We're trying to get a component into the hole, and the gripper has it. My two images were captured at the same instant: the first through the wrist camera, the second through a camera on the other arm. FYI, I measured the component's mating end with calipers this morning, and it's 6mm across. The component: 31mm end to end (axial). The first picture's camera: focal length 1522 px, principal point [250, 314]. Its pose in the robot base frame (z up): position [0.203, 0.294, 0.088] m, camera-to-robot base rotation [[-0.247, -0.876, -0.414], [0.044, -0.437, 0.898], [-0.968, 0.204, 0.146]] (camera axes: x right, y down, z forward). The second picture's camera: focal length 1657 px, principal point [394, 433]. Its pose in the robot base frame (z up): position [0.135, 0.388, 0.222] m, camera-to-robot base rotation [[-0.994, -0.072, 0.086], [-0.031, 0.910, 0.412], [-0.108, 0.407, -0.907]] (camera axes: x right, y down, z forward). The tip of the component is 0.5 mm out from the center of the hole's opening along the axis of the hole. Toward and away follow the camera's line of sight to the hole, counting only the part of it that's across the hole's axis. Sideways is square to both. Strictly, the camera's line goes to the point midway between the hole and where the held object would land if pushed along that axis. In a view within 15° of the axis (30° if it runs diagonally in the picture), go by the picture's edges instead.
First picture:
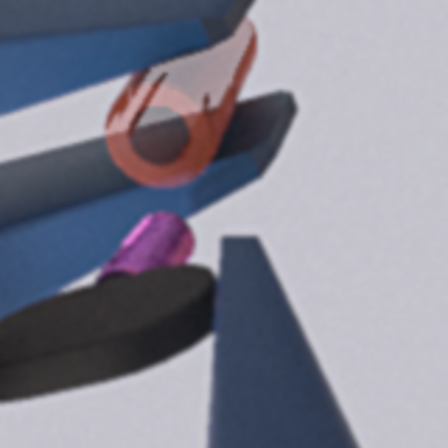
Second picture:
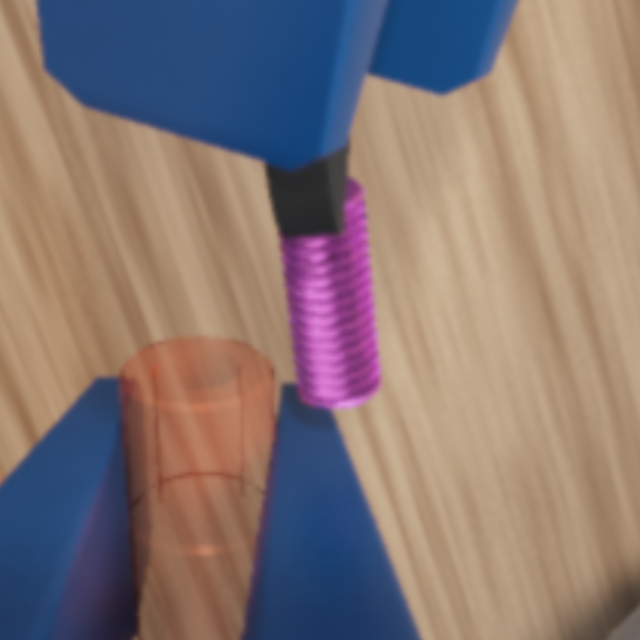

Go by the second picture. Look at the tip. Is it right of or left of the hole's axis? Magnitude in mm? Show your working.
Tip at [339, 387], hole at [196, 368]
Gap along the axis ≈ 0.5 mm
Pushed straight in, it lands at [339, 393]
Its miss has a component of 142.4 px right
Scale that way ≈ 14.28 px/mm
Offset = 142.4 / 14.28 = 10.0 mm
Final answer: Right, 10.0 mm

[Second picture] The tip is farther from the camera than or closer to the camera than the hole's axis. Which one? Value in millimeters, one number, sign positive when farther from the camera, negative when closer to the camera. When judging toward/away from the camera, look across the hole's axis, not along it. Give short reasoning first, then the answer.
The second picture: tip at [339, 387], hole at [196, 368]
The first picture: tip at [168, 238], hole at [159, 136]
Let g be the gap along the axis, d the offset away from the second picture's camera, and s the offset to the right in the second picture
s ≈ 10.0 mm
In the second picture it looks -1.7 mm out along the axis: 0.88 g + 0.47 d - 0.02 s = -1.7
In the first picture it looks 8.5 mm out along the axis: 0.41 g - 0.73 d + 0.55 s = 8.5
Solving: g = 0.4 mm, d = -3.9 mm
Final answer: -3.9

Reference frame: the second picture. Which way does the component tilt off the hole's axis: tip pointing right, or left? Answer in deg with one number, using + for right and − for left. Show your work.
Tip at [339, 387]
10 mm back along its center line: [326, 259]
If it were straight, that would be at [341, 255]
The difference has a component of 15.6 px left
At about 15.13 px/mm, that's 15.6 / 15.13 = 1.0 mm
Its tail end leans asin(1.0 / 10) = 6° that way, so its tip points right
Final answer: 6

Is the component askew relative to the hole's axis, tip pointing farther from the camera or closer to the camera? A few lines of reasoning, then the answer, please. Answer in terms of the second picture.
If it were straight, the component would be seen about 61° from end-on
It's seen about 58° from end-on
Its tail end leans 61 - 58 = 3° closer to the camera, so its tip points farther from the camera
Final answer: Farther
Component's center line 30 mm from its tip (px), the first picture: [64, 366]
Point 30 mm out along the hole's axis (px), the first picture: [84, 272]
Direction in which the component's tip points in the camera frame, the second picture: [0.07, 0.83, 0.56]
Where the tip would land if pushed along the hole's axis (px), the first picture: [169, 236]

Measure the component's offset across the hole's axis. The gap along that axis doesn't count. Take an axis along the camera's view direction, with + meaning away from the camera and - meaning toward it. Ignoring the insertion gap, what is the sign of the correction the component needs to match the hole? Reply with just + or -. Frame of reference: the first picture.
-

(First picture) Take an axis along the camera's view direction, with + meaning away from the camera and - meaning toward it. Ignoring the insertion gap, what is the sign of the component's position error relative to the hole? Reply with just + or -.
+
